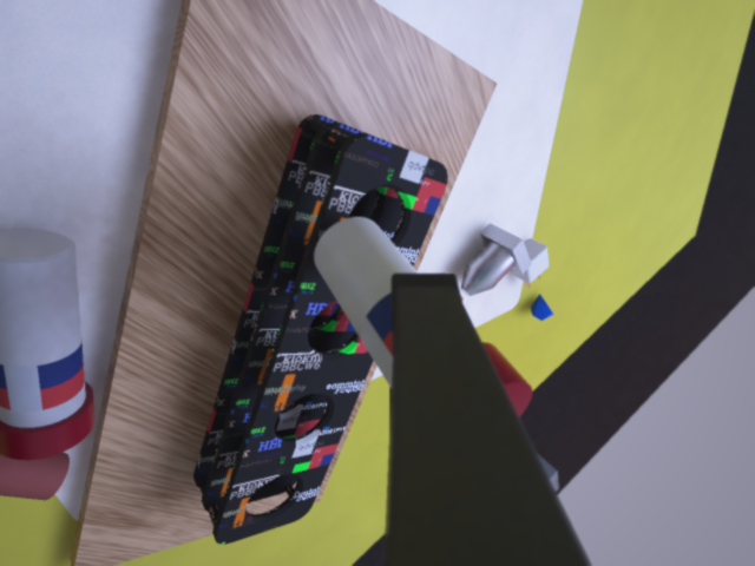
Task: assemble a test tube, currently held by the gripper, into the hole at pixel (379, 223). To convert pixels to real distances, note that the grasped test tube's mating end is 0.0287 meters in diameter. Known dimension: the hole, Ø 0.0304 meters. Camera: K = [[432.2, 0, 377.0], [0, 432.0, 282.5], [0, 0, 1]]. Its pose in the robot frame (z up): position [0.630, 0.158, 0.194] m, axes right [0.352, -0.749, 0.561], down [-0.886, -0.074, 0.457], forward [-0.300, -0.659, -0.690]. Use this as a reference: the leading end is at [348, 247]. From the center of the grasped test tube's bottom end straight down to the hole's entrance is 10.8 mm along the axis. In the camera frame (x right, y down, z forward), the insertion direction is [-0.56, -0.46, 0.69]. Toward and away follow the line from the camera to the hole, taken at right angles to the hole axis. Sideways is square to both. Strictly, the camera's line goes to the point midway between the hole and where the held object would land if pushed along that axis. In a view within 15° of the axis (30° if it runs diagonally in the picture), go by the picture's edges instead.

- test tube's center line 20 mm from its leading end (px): [370, 278]
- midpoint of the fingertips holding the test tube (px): [419, 342]
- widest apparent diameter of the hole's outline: 71 px
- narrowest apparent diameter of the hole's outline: 52 px
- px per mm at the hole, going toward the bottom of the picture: 2.3
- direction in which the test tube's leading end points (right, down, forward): [-0.45, -0.61, 0.65]
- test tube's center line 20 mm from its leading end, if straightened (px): [376, 270]
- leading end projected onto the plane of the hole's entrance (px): [334, 237]
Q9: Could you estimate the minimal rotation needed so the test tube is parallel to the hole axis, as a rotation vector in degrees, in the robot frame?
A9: [3, 11, 0]
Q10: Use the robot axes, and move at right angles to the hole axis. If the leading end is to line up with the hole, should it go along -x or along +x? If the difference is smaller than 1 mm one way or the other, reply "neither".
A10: +x
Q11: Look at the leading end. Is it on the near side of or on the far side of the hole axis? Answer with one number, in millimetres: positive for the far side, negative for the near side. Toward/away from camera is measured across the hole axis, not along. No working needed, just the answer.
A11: -15.9
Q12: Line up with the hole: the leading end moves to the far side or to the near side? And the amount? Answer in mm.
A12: 15.9 mm to the far side
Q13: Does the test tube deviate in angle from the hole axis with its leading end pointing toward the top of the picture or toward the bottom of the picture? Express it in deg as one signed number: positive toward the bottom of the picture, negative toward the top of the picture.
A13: -11
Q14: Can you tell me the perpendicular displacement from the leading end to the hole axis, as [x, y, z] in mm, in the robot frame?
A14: [9.8, -20.1, 0.0]
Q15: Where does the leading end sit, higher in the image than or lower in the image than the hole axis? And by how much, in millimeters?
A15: 15.7 mm lower
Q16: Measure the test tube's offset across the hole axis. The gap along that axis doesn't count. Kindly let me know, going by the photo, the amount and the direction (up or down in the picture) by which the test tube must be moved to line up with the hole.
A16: Up, 15.7 mm
